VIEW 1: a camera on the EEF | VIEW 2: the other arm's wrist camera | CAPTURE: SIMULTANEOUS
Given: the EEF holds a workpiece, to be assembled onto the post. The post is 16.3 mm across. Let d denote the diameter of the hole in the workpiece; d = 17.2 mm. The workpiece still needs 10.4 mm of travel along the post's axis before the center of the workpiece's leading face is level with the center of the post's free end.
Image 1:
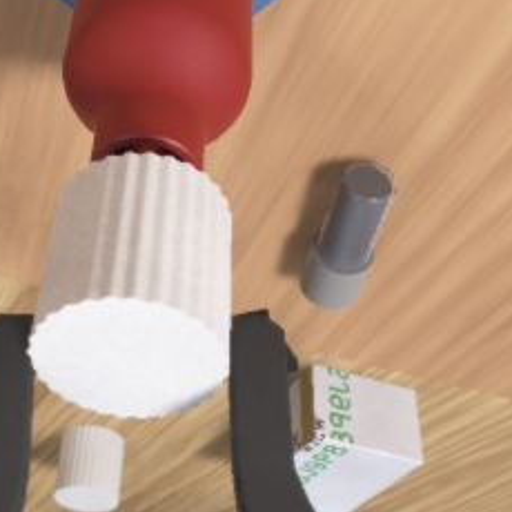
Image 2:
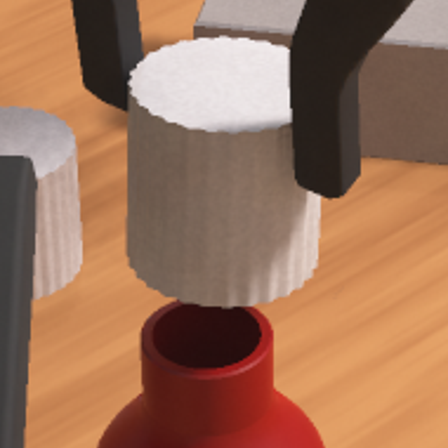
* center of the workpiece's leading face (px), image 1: (143, 219)
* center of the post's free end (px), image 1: (145, 177)
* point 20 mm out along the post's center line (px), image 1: (132, 290)
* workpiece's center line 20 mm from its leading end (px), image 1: (130, 339)
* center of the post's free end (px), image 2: (206, 334)
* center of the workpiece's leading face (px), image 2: (222, 254)
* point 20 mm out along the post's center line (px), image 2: (202, 199)
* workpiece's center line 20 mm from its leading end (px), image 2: (227, 109)
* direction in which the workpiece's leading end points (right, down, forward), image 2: [-0.03, 0.88, 0.47]
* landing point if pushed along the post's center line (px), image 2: (223, 322)
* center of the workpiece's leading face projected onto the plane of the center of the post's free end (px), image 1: (149, 163)
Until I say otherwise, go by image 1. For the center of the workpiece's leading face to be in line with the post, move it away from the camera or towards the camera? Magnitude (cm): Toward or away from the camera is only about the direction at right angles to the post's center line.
away, 0.3 cm
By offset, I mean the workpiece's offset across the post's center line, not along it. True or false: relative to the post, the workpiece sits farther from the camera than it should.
False
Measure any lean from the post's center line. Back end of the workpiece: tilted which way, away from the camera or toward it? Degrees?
Toward the camera, 5°
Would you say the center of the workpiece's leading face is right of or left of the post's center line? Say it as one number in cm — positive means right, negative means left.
0.0
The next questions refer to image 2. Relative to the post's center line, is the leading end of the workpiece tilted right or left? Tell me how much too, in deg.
left, 3°
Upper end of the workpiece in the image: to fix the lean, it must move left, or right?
left
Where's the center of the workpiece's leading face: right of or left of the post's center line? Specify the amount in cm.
right, 0.2 cm
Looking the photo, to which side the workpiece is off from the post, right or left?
Right
